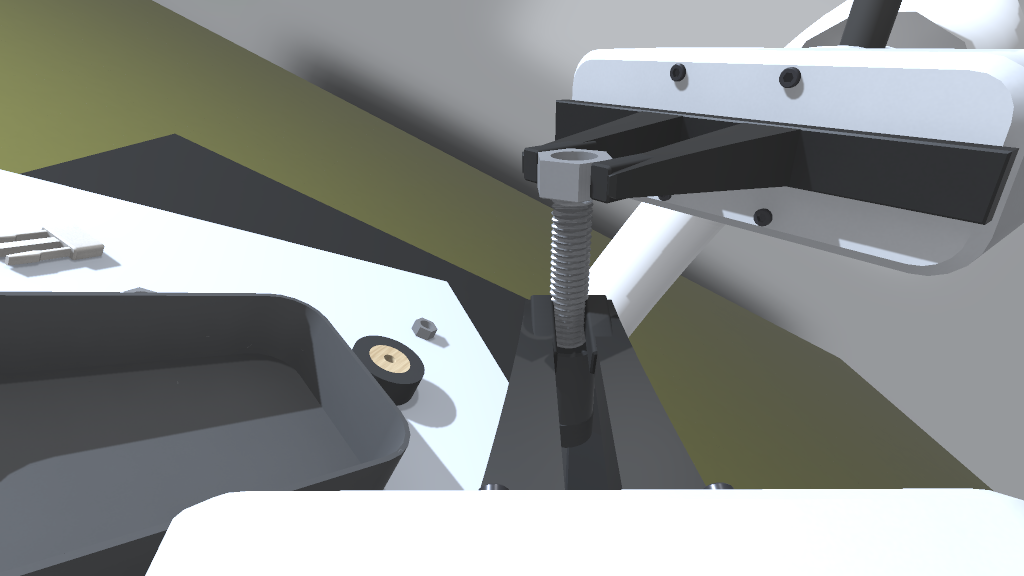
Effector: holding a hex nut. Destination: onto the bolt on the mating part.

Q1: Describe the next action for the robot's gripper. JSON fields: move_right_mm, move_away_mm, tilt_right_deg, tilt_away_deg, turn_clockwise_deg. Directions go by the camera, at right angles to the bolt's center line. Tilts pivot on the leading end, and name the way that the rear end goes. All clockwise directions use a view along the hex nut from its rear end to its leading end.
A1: {"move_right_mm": 0.0, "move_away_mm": 0.0, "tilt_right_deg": 0, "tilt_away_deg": 0, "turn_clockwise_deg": 0}

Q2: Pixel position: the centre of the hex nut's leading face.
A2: [572, 192]

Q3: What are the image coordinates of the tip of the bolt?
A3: [572, 198]

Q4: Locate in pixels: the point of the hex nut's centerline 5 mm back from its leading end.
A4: [573, 171]

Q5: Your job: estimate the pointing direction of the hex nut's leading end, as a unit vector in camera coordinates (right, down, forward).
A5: [0.01, 0.91, 0.42]

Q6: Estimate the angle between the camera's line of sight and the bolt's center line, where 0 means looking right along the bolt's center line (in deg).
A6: 75°

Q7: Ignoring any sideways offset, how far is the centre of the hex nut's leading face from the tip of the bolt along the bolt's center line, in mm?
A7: 1.3 mm

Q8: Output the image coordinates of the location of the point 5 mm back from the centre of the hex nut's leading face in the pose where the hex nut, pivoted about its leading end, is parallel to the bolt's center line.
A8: [573, 171]

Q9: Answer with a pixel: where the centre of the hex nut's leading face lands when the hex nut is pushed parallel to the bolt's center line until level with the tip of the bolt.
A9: [572, 198]
